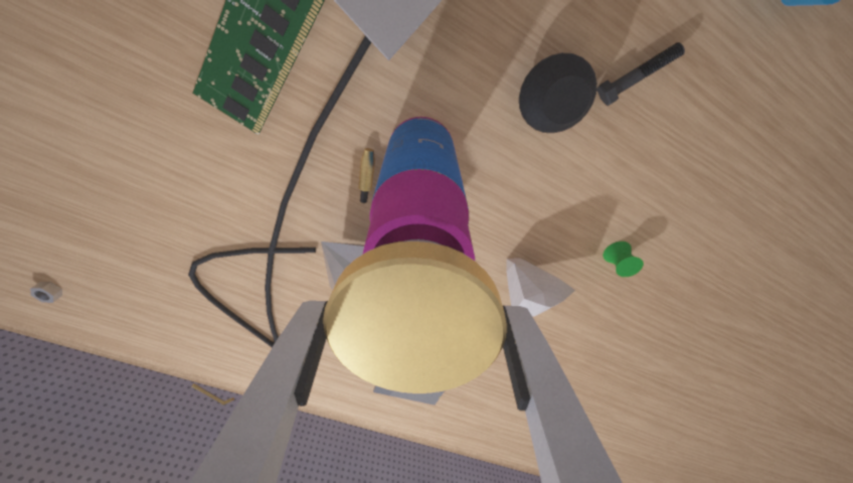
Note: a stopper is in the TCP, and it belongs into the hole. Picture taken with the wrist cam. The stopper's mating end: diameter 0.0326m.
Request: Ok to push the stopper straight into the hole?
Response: Not yet. Swing the stopper's rear end 2 degrees right and 4 degrees farther from the camera, pivoting on its leading end. Move the stopper 4 mm farther from the camera. Then slide it straight in.
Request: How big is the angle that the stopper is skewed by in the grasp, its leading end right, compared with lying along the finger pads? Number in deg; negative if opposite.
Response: 2
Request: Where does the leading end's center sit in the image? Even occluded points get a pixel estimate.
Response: [418, 278]
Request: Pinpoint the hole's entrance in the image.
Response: [418, 263]
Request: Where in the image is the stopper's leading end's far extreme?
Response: [417, 313]
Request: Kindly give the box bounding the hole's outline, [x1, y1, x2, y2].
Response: [371, 224, 465, 298]
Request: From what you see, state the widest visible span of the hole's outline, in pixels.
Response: 95 px
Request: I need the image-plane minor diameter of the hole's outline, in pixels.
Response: 74 px
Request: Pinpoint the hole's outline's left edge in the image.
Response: [371, 263]
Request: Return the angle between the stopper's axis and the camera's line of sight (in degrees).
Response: 37 degrees
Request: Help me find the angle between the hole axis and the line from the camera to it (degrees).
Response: 38 degrees
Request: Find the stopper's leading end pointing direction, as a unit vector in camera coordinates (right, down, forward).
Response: [0.04, -0.48, 0.87]
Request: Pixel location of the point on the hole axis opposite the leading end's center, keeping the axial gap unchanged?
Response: [418, 289]
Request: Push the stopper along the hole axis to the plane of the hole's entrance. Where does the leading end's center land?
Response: [419, 254]
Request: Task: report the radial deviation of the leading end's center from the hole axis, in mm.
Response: 4 mm
